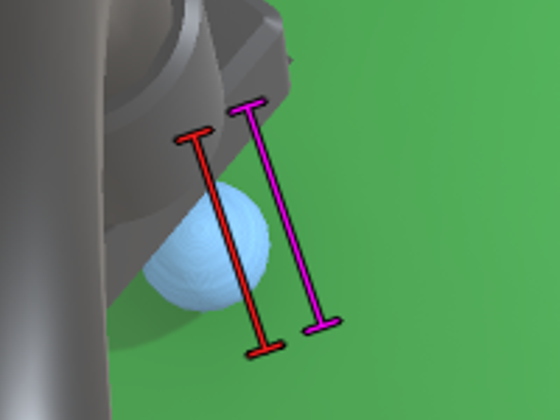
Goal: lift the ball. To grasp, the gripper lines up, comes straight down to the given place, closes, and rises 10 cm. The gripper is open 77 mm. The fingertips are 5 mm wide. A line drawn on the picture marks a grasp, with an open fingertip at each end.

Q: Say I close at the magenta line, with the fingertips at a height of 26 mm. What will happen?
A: The fingers miss it, and close on air.
